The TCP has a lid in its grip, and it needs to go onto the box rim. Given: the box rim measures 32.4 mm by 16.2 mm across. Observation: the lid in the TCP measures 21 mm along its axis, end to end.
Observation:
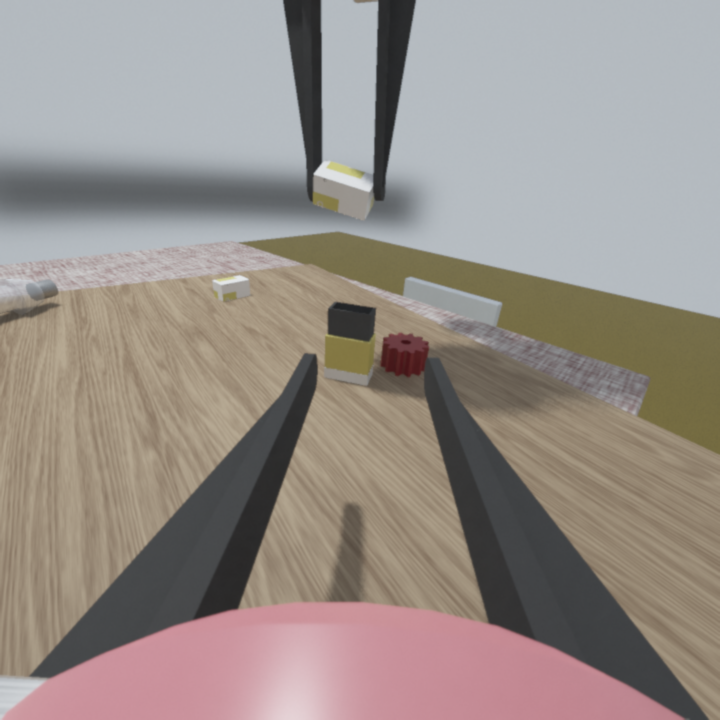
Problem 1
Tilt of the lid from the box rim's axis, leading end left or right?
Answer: Left

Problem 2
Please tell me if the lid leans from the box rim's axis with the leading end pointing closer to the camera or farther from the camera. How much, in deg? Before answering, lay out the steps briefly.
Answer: If it were straight, the lid would be seen about 85° from end-on
It's seen about 57° from end-on
Its rear end leans 85 - 57 = 28° closer to the camera, so its leading end points farther from the camera
Answer: 28° farther

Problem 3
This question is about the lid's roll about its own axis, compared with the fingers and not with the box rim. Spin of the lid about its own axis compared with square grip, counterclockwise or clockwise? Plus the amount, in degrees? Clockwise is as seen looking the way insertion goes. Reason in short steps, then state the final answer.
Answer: Across its leading end, its midline runs from (318,196) to (368,212)
Square in the fingers, that would run from (317,198) to (369,211)
So it's rolled about 6° clockwise
Answer: 6° clockwise

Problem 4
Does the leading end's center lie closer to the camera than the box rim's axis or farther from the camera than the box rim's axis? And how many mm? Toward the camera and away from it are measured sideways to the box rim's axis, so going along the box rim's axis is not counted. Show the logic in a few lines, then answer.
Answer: Leading end at (343,204), box rim at (352,308)
Gap along the axis ≈ 67.9 mm
Pushed straight on, it lands at (339,300)
Its miss has a component of 6.8 px farther from the camera
Scale that way ≈ 0.46 px/mm
Offset = 6.8 / 0.46 = 14.8 mm
Answer: 14.8 mm farther

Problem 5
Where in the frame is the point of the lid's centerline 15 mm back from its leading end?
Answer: (345,183)

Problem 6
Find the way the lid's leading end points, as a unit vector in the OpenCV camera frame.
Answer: [-0.14, 0.55, 0.82]

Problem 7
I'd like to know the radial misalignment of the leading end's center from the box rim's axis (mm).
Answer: 17.8
